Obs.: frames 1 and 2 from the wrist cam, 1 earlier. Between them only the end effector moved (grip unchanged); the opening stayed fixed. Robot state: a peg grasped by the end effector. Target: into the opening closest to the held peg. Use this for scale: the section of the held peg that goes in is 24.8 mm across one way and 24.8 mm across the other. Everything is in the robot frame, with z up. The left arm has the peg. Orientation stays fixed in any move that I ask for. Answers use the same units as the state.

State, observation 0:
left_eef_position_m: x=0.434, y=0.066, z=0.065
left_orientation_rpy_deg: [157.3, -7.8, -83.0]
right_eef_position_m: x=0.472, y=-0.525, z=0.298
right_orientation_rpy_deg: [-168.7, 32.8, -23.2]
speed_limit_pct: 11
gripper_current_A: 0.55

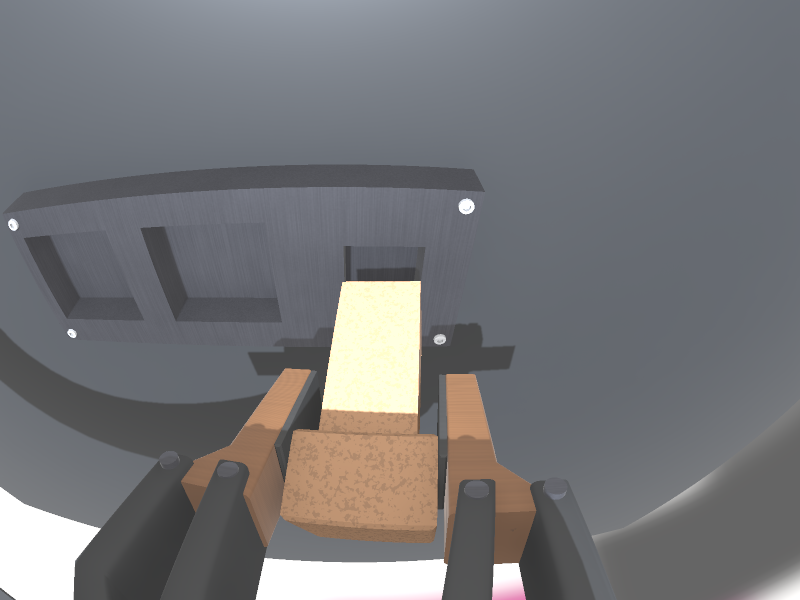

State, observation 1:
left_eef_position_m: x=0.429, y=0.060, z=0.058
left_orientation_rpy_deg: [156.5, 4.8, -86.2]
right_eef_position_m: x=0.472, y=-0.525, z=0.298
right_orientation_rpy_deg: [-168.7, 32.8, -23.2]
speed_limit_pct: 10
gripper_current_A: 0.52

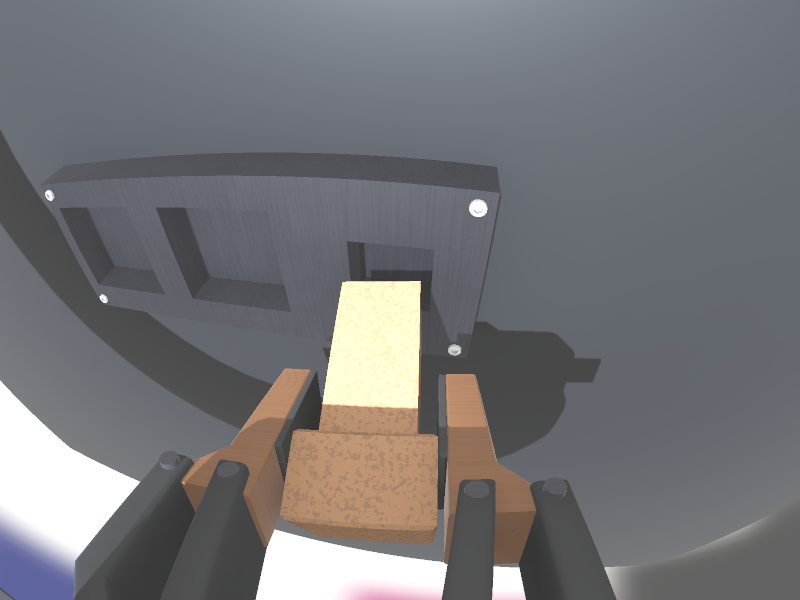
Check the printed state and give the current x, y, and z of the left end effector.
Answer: x=0.429, y=0.060, z=0.058
